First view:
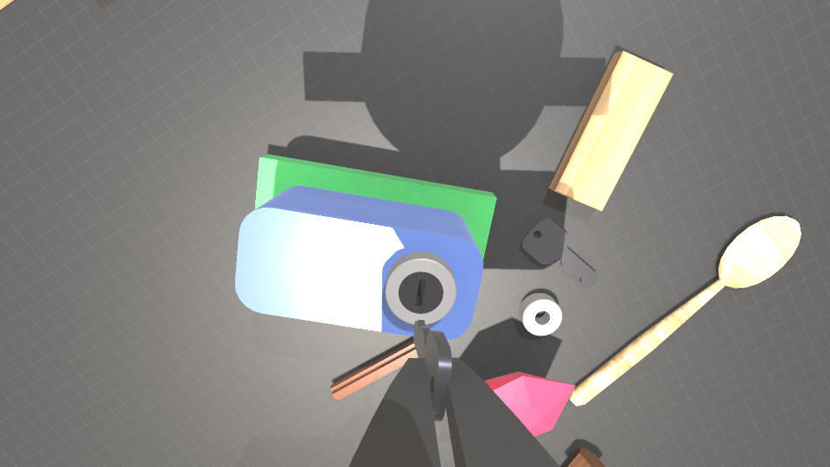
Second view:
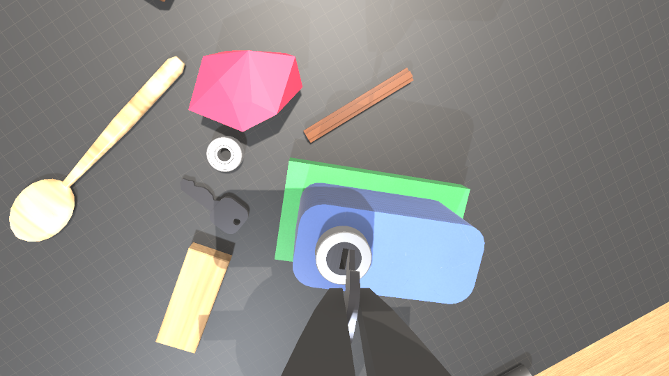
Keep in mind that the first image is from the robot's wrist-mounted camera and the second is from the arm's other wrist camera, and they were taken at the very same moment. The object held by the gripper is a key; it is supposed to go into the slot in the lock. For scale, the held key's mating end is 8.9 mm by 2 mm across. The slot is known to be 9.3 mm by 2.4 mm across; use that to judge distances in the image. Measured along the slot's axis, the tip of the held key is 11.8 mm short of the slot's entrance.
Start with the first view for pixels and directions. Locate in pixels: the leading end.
(417, 325)
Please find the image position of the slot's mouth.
(420, 292)
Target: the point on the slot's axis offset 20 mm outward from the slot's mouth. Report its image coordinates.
(422, 319)
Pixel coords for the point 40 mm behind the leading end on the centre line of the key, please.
(440, 390)
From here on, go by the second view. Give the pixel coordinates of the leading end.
(350, 256)
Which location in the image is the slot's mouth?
(343, 258)
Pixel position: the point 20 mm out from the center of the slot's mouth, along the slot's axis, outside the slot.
(349, 280)
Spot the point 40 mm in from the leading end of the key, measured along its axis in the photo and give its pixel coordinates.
(350, 321)
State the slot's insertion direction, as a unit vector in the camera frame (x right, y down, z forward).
[-0.07, -0.21, 0.97]
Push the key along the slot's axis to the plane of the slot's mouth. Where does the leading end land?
(346, 245)
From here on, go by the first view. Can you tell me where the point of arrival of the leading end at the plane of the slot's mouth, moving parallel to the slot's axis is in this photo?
(417, 309)
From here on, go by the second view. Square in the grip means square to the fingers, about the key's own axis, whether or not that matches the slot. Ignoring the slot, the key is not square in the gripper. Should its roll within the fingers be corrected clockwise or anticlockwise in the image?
Anticlockwise
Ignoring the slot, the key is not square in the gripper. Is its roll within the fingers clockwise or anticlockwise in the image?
Clockwise
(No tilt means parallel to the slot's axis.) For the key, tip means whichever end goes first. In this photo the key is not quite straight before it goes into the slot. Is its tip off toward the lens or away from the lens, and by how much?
Toward the lens, 3°
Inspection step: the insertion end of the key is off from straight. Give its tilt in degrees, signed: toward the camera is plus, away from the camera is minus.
3°
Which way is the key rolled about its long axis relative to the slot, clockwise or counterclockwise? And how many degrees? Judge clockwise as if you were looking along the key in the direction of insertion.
Counterclockwise, 1 degree
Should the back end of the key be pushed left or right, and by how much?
Right, 7°
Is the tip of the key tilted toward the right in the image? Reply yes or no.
yes
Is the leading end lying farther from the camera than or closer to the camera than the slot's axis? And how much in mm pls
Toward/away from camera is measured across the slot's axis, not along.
Closer, 5.4 mm
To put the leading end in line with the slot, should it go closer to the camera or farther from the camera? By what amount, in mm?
Farther, 5.4 mm
